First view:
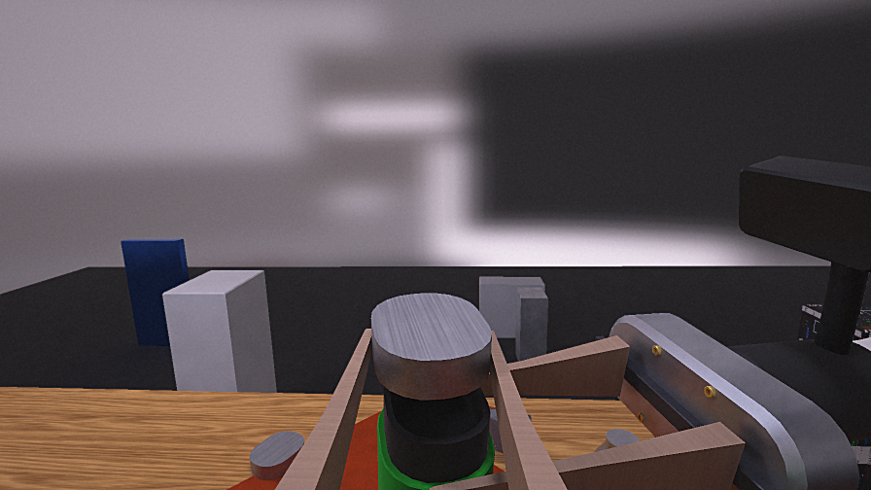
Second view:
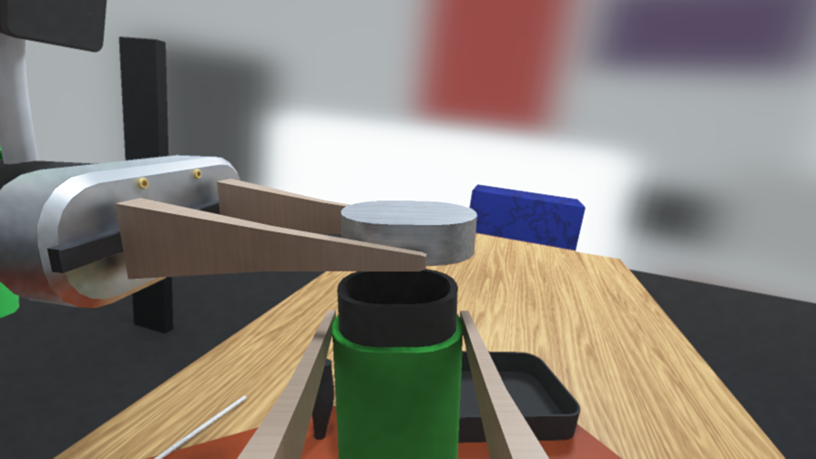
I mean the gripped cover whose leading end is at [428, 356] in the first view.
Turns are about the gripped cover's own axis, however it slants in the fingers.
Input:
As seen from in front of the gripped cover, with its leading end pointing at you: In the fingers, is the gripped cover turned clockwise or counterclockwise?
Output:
clockwise

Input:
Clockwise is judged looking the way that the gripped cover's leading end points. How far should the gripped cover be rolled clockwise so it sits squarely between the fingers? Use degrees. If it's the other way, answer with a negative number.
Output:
13
